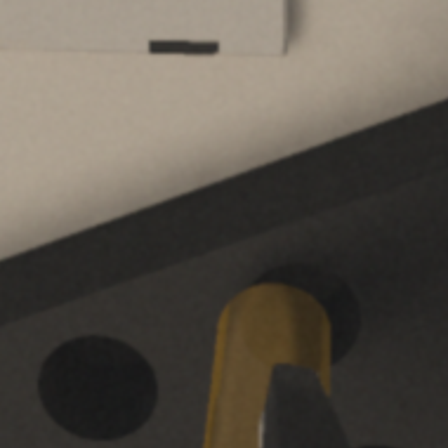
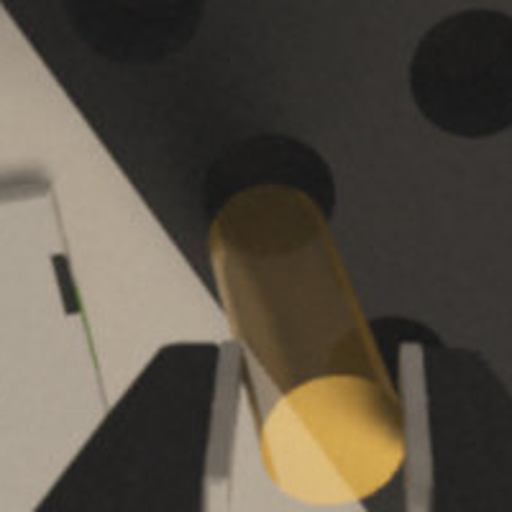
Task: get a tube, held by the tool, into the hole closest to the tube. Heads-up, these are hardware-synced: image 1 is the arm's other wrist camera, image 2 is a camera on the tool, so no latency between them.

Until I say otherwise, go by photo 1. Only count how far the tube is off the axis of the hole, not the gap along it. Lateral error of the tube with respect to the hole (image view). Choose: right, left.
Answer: Left
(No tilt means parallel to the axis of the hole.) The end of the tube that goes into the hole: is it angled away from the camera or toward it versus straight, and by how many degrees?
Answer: Toward the camera, 5.1°
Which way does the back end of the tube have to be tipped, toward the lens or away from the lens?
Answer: Toward the lens
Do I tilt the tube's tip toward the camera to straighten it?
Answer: No.
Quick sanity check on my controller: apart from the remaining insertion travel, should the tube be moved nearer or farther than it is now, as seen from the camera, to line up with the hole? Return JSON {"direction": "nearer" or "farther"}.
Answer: {"direction": "farther"}
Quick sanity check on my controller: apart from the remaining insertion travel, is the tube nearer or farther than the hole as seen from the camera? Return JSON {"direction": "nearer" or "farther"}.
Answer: {"direction": "nearer"}
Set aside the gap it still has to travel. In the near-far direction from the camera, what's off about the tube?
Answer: It's too near the camera.
